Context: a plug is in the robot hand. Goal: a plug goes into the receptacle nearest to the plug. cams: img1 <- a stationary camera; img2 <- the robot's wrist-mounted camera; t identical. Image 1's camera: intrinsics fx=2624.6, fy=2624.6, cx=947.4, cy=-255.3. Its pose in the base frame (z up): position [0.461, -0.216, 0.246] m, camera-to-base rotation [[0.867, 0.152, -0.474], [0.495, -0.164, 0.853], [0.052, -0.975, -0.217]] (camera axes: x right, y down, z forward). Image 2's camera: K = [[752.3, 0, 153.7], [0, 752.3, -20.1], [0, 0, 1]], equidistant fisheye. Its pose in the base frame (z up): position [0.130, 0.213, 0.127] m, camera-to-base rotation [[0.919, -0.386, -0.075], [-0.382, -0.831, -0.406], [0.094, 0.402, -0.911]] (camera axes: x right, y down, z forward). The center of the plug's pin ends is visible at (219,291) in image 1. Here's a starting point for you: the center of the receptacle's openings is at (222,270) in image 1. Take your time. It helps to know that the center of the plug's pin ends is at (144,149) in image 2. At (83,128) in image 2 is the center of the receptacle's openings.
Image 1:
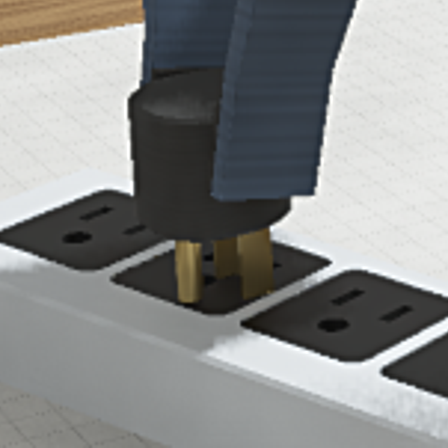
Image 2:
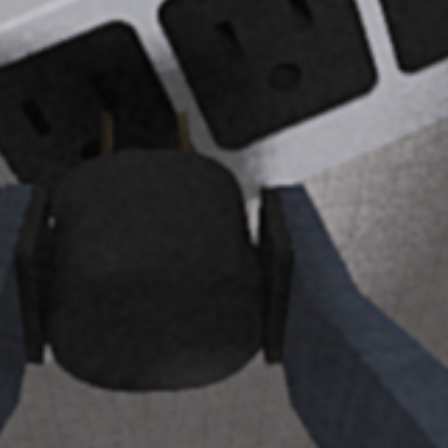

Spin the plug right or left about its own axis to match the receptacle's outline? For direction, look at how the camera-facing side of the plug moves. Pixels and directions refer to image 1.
Right
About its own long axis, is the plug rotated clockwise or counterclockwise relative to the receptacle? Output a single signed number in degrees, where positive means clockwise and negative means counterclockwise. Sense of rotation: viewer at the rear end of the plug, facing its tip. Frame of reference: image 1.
22
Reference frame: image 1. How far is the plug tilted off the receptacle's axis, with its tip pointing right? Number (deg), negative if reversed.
3
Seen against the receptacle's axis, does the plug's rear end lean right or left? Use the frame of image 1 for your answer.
Left
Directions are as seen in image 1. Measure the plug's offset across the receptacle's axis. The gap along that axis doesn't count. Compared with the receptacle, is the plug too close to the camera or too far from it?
Too close
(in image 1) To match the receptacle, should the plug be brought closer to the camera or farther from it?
Farther
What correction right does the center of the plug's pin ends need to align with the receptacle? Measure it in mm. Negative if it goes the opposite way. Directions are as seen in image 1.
0.5
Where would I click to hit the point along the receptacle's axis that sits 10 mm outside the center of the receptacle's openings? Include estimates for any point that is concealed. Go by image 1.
(221,223)
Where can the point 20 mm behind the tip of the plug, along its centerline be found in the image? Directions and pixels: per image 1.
(213,196)
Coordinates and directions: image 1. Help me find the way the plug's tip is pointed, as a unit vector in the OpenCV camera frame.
[0.01, 0.98, 0.21]
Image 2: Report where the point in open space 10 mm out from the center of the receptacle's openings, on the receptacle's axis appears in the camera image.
(84,163)
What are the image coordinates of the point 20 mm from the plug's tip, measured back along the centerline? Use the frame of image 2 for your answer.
(150,230)
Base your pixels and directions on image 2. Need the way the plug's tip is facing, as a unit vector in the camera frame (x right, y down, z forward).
[-0.05, -0.44, 0.90]
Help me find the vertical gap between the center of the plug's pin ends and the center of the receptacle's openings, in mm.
0.5
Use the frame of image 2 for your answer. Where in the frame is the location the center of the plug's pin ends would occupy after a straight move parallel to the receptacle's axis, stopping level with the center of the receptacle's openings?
(144,147)
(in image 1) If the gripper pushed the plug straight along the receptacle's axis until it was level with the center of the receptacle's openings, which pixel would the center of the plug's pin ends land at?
(220,294)
